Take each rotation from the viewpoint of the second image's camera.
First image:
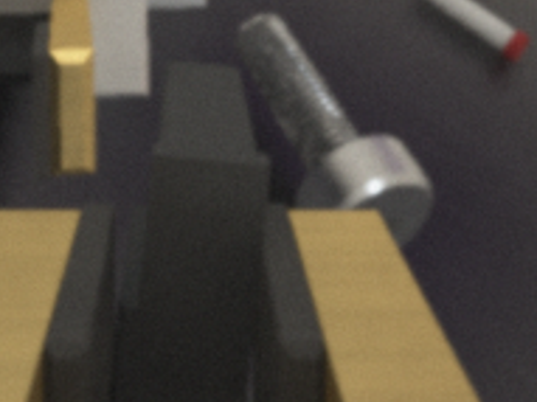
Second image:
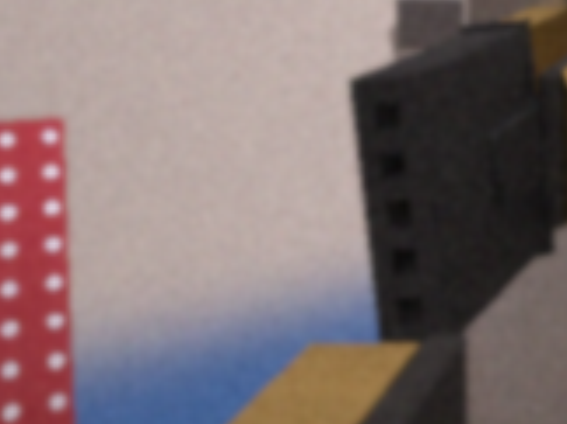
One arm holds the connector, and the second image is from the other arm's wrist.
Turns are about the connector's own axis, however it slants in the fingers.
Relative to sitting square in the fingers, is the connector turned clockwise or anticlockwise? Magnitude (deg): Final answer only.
anticlockwise, 6 degrees
